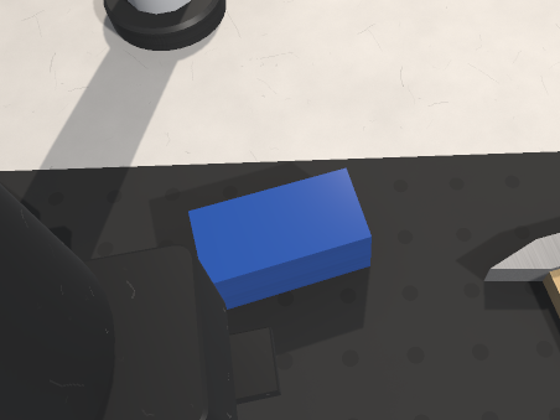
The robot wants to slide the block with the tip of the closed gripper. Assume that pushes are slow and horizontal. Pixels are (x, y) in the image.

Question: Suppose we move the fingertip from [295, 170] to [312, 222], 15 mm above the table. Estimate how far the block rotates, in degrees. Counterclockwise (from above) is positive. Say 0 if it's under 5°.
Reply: -20
